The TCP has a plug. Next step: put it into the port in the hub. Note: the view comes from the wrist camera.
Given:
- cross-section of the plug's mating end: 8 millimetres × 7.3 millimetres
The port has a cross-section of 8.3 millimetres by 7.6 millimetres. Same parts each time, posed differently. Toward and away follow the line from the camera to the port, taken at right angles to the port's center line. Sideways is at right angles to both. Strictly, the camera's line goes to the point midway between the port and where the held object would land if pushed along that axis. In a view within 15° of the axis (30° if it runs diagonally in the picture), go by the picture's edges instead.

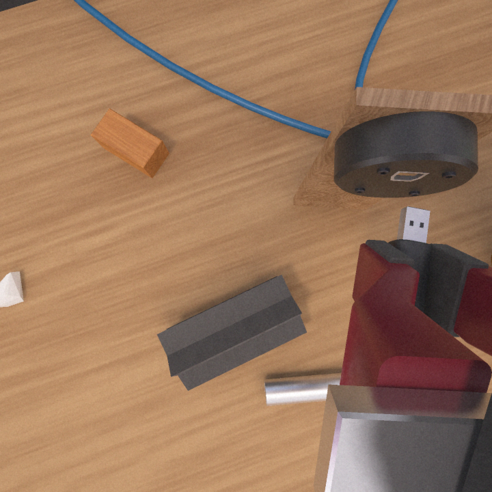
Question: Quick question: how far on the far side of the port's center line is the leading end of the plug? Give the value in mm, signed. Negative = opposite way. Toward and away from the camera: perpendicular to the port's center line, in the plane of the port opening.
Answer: 4

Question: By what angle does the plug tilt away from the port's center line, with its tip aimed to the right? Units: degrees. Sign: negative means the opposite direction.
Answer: 6
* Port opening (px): [406, 176]
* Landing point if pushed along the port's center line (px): [413, 179]

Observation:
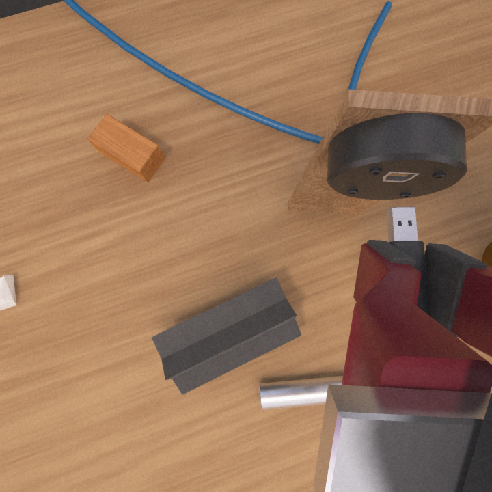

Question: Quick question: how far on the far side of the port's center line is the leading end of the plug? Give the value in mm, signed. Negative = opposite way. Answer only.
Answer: 0

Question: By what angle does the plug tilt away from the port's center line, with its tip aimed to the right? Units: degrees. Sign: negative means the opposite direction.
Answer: -3
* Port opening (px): [398, 177]
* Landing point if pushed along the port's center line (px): [398, 177]

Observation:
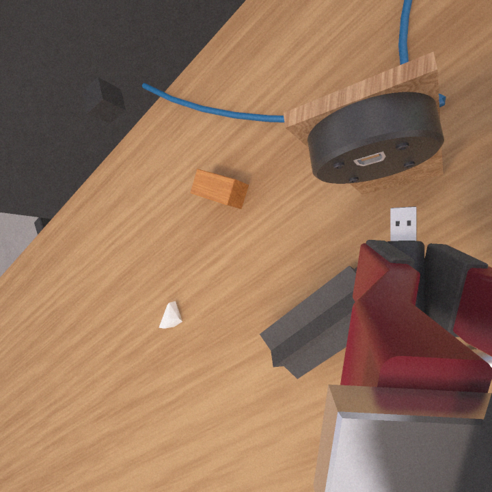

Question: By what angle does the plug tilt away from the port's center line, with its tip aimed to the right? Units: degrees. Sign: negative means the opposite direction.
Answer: 10
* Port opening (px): [370, 159]
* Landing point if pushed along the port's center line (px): [393, 153]

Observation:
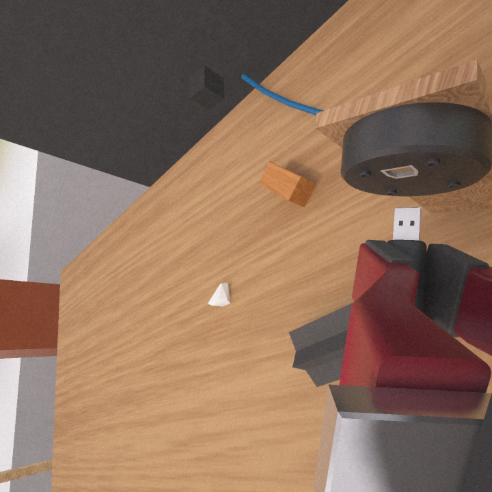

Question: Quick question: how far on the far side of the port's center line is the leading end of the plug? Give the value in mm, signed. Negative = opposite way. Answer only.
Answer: 7

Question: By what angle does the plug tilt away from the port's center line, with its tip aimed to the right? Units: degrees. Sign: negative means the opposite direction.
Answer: 0
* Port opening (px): [401, 172]
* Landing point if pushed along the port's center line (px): [410, 179]

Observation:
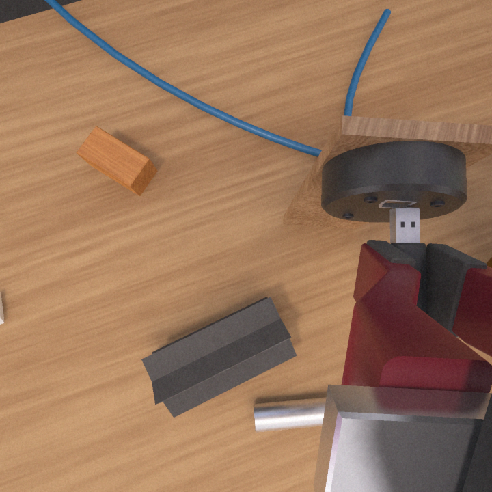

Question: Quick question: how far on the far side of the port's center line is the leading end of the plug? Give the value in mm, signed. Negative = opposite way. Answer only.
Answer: 3

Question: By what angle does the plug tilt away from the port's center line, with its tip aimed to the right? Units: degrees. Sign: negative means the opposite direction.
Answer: -1
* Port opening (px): [395, 204]
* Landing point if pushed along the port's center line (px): [402, 206]

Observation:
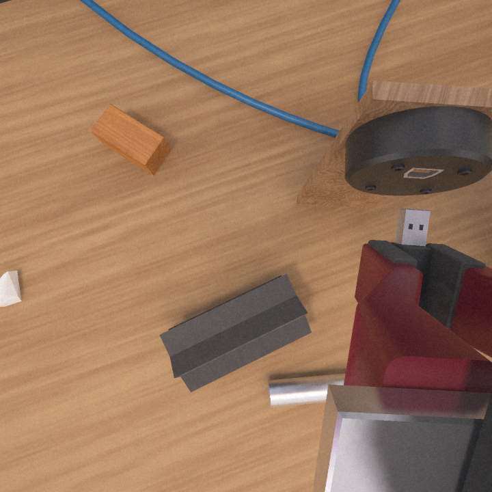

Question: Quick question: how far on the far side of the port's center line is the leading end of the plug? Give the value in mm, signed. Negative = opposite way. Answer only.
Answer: -1

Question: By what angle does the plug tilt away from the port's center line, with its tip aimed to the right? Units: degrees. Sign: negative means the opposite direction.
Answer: 7
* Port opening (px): [420, 173]
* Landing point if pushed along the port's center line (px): [412, 173]
